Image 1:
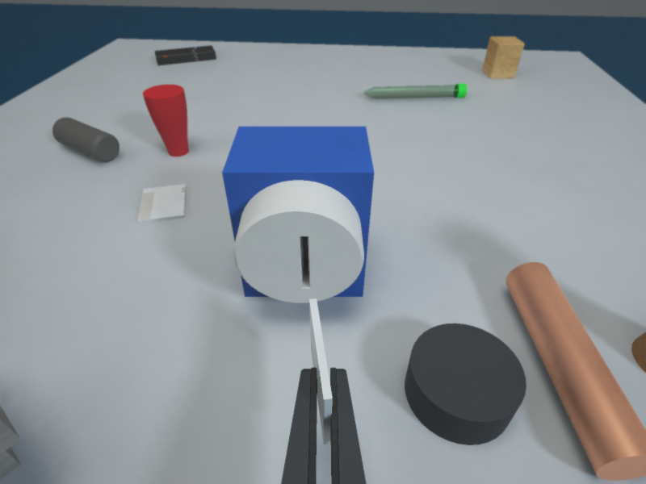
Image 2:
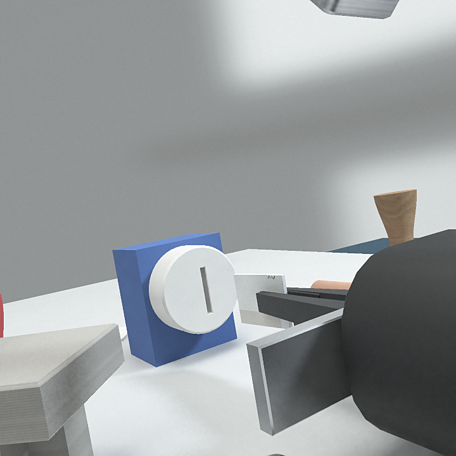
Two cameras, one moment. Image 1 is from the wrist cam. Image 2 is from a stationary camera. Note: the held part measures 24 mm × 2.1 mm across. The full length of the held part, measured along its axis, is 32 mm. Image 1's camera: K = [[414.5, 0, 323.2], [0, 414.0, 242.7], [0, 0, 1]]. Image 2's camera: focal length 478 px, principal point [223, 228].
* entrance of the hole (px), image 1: [304, 263]
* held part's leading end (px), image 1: [313, 324]
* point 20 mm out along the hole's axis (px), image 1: [302, 306]
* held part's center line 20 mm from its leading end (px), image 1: [321, 381]
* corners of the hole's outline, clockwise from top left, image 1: [299, 237], [307, 237], [309, 287], [302, 287]
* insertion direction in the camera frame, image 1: [0.00, -0.65, 0.76]
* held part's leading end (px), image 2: [238, 298]
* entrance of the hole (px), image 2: [206, 290]
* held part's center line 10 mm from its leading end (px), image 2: [252, 299]
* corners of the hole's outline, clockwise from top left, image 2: [200, 268], [204, 266], [212, 312], [208, 314]
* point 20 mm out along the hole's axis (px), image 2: [226, 293]
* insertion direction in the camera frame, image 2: [-0.53, 0.03, 0.85]
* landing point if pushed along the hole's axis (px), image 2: [212, 294]
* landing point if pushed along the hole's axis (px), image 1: [314, 269]
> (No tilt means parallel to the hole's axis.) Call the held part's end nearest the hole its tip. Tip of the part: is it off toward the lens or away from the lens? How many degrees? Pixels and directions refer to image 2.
Toward the lens, 6.9°
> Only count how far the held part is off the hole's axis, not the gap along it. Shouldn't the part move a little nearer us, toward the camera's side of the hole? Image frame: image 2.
Yes
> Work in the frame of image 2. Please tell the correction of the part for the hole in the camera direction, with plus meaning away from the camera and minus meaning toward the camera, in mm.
-4.2 mm
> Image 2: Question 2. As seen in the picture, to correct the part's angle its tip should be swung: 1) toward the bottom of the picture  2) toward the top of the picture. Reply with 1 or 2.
2
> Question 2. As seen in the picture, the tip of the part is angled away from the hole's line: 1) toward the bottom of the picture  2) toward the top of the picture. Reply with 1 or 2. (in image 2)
1
